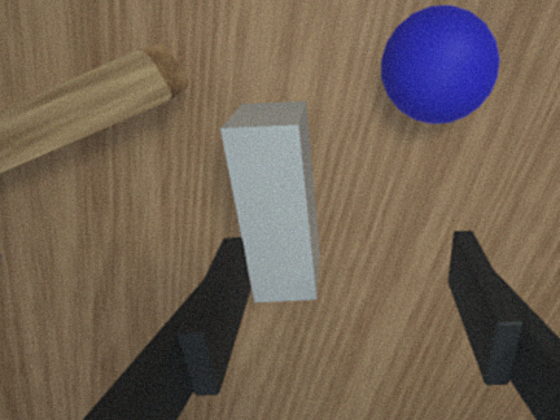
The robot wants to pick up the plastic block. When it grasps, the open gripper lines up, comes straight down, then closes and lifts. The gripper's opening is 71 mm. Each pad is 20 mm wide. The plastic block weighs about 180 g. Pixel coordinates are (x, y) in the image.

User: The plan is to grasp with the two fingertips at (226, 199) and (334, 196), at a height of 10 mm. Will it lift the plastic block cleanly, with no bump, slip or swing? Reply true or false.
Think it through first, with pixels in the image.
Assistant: Way in: clear.
The fingers overlap it by 34 mm from their tips.
Width at the pads: 39 mm
Once gripped, the pads press on it head-on.
Weight: about 180 g
Center of mass: (279, 203), 3 mm horizontally from the middle of where it's gripped
The pads can hold that.
Answer: true
